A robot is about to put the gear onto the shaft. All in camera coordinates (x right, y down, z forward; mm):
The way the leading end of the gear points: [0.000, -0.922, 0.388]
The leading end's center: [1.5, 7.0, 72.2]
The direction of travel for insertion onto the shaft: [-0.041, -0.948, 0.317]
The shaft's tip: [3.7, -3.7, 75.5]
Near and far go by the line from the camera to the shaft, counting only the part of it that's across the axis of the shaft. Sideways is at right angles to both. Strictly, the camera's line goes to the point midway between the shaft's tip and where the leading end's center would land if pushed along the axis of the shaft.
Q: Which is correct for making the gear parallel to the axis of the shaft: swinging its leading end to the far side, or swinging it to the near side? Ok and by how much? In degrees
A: 4° to the near side
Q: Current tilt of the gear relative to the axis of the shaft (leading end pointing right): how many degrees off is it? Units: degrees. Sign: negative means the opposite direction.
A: +2
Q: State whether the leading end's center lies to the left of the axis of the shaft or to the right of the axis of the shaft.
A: Left
